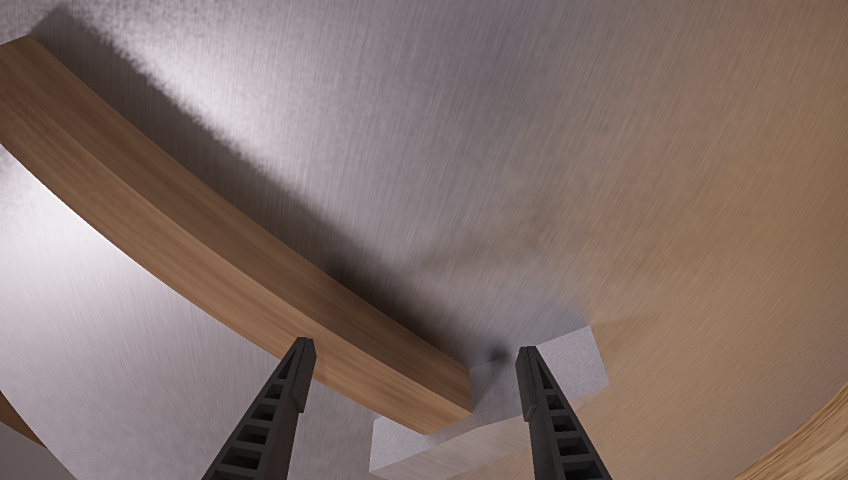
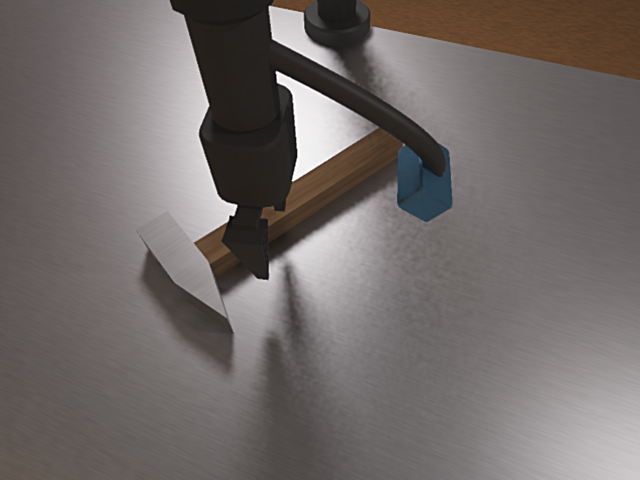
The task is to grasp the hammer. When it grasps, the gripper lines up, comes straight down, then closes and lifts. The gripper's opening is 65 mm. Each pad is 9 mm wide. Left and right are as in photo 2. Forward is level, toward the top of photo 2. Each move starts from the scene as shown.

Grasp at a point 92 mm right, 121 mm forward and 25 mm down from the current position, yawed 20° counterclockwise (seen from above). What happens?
It swings in the fingers, since they grip too far from its center of mass.

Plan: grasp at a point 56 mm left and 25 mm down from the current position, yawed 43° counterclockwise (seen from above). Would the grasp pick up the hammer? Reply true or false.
true

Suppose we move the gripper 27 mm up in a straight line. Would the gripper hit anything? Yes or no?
No

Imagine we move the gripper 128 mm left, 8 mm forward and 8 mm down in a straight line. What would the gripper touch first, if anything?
The hammer

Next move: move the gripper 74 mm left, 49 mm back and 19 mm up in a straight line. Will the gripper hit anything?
No.
